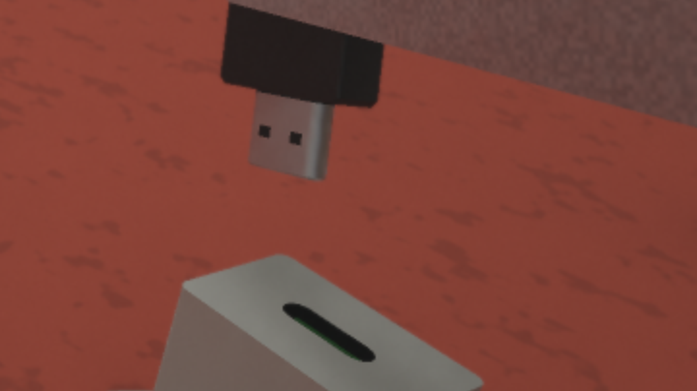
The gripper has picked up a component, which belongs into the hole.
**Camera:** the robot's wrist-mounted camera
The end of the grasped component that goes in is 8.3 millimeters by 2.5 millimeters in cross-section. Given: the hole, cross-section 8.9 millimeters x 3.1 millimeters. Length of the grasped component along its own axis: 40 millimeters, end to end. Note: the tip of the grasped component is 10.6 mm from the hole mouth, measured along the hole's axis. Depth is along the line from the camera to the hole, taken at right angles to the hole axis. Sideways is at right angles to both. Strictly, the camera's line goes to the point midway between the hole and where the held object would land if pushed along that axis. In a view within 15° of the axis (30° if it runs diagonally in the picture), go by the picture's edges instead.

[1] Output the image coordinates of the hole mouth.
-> (327, 331)
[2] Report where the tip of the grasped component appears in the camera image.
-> (285, 172)
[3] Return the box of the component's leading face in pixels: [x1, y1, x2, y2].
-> [247, 163, 325, 181]
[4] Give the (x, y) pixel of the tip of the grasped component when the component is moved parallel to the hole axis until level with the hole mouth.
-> (255, 273)
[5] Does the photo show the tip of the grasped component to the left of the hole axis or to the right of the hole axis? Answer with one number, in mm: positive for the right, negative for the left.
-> -7.1
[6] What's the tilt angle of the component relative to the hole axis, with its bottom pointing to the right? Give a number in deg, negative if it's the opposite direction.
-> 9
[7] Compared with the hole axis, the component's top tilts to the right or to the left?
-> left
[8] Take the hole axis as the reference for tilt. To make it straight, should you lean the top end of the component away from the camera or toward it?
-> toward
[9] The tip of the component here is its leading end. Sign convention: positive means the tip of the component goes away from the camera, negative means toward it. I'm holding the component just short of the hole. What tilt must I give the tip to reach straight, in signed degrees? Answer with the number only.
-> 16
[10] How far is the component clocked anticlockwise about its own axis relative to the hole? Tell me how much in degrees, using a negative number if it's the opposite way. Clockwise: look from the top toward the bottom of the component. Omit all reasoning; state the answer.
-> -9
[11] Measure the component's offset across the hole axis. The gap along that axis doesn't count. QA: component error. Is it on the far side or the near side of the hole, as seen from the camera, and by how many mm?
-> Far side, 5.6 mm
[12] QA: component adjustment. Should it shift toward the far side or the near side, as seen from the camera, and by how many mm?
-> Near side, 5.6 mm
